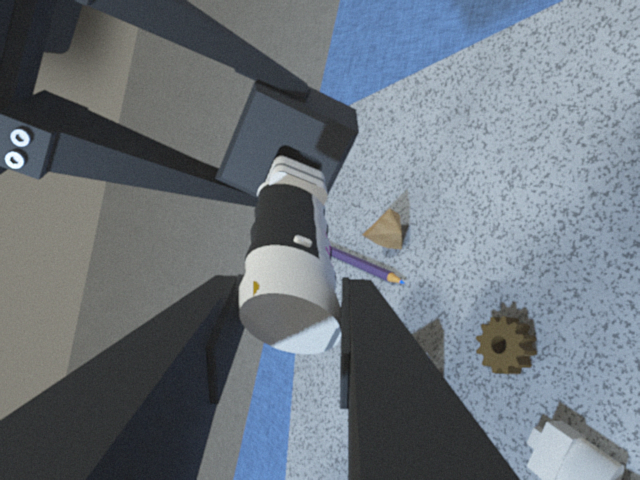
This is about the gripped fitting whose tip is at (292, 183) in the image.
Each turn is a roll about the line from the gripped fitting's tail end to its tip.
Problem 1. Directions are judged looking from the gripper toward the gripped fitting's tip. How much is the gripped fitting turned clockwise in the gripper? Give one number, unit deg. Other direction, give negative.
23
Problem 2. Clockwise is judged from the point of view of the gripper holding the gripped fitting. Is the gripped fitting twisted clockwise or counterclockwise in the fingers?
clockwise
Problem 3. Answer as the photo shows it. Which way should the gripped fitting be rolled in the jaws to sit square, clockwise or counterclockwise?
counterclockwise
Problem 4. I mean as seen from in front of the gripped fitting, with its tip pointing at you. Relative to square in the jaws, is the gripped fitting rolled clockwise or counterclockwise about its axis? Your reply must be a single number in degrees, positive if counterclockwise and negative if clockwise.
23
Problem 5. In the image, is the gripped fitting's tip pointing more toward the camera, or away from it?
away
